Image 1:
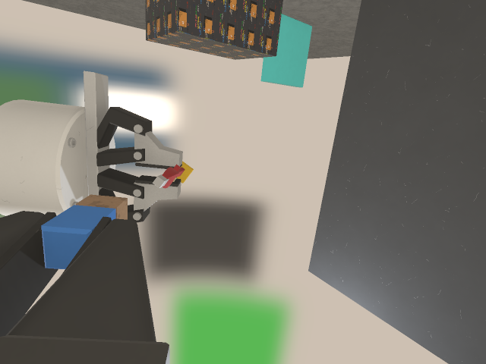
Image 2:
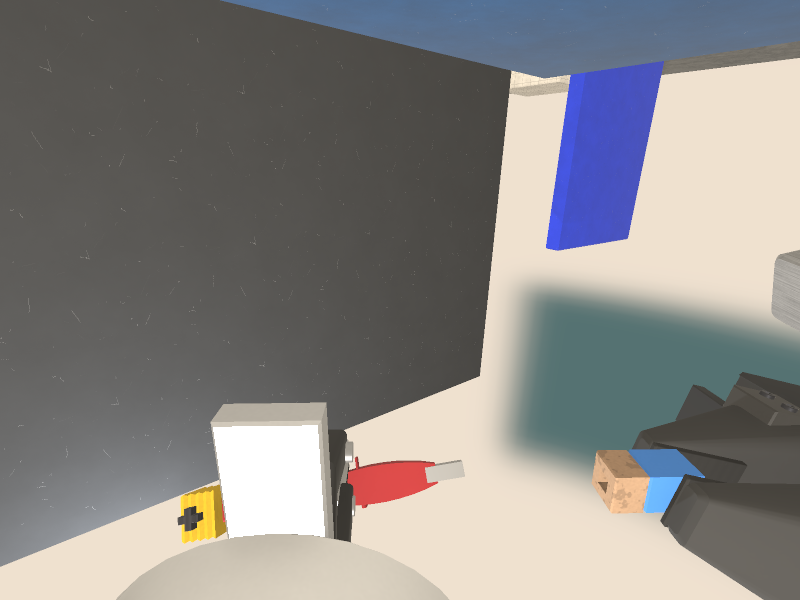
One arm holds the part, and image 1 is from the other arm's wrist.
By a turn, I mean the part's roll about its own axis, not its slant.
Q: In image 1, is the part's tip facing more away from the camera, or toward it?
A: toward
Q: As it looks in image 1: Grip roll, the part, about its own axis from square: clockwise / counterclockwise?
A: clockwise
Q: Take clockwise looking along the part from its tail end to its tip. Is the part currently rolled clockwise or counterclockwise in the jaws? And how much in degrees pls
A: 31.4 deg counterclockwise
